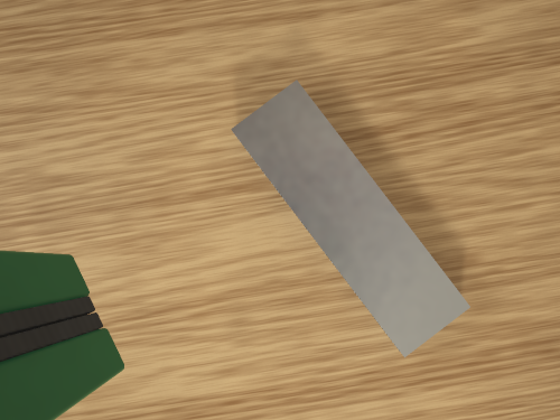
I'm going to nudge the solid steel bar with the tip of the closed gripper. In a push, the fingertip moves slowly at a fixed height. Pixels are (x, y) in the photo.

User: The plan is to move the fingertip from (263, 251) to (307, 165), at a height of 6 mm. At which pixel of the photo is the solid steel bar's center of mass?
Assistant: (349, 219)

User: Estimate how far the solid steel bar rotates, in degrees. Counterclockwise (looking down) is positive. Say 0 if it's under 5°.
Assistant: -25
